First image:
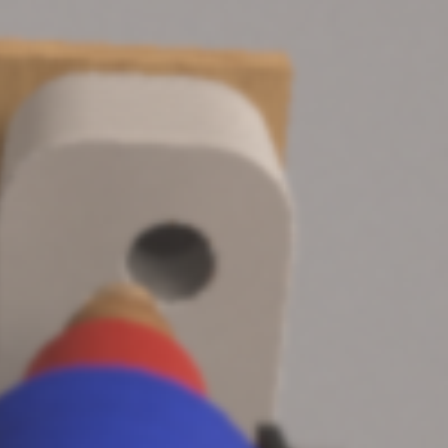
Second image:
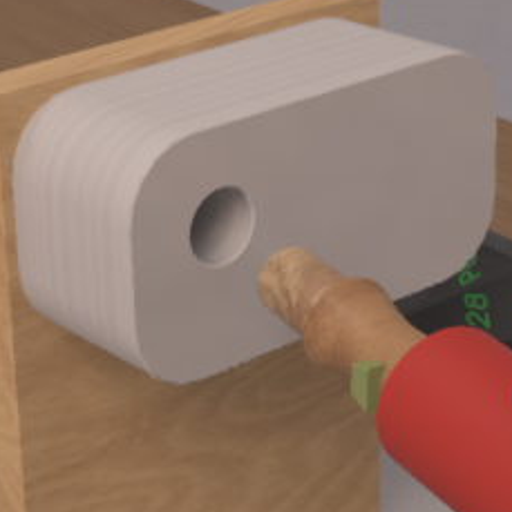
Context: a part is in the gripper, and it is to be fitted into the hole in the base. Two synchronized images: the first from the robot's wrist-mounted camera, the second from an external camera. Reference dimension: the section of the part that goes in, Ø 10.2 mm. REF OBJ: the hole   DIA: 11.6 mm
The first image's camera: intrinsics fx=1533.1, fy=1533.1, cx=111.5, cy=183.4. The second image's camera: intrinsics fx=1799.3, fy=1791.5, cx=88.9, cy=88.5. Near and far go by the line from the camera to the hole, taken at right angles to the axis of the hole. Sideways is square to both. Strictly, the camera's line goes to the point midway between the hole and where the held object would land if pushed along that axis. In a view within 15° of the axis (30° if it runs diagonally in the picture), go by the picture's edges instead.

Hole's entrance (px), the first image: x=170, y=264
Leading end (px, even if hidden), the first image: x=120, y=320
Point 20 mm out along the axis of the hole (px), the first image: x=178, y=333
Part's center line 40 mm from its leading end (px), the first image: x=111, y=420
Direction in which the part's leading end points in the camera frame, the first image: [0.03, -0.16, 0.99]
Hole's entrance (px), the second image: x=222, y=226
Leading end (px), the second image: x=286, y=278
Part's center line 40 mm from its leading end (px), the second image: x=454, y=407
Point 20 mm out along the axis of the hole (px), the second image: x=319, y=268
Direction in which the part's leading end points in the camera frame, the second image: [-0.42, -0.31, 0.85]
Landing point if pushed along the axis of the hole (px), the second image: x=245, y=259
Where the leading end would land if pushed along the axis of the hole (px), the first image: x=119, y=290
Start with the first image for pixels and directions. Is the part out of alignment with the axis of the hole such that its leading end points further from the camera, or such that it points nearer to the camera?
Further
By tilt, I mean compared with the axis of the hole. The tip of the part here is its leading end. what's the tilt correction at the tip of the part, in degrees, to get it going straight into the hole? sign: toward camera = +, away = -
+12°
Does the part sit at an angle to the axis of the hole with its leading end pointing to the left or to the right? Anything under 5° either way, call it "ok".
ok
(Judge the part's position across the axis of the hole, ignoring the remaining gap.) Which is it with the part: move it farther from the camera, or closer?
Move it closer to the camera, 3.1 mm.
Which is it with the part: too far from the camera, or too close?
Too far from the camera, 3.1 mm.
